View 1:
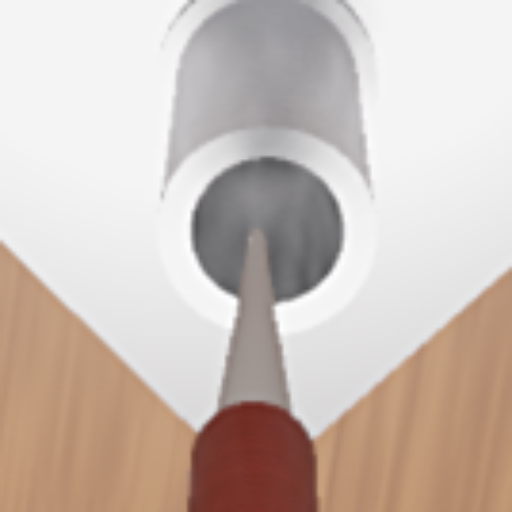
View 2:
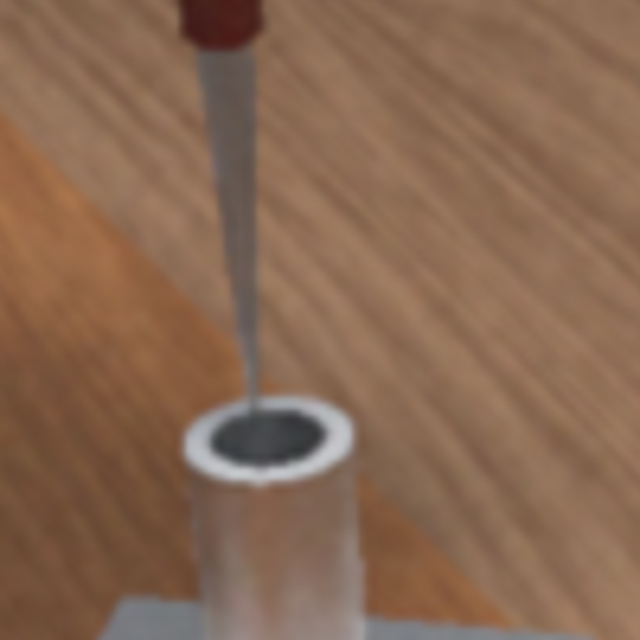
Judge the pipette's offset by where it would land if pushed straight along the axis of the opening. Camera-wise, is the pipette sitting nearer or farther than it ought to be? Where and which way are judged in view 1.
nearer
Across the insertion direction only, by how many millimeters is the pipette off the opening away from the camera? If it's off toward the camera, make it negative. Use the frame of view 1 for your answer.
-1.0 mm
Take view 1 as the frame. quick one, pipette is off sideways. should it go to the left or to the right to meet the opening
to the right
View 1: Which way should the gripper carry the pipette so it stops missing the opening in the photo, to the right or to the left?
It should carry it to the right.
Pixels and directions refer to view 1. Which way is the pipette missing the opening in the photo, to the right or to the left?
It's missing it to the left.
